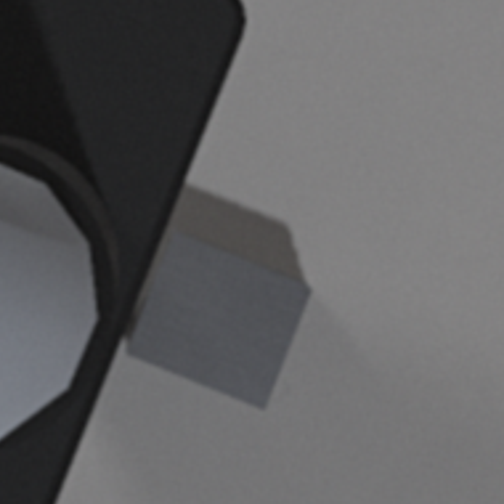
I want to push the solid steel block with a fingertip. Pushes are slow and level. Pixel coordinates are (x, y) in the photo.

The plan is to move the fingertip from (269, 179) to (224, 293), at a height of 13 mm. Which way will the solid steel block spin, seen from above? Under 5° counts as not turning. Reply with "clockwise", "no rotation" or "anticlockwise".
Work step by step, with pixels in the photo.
In the photo, it goes mostly down.
The center of mass is at (217, 316).
The push's line passes through the center of mass.
Pushing down, through the center of mass, slides it with almost no turn.
Answer: no rotation
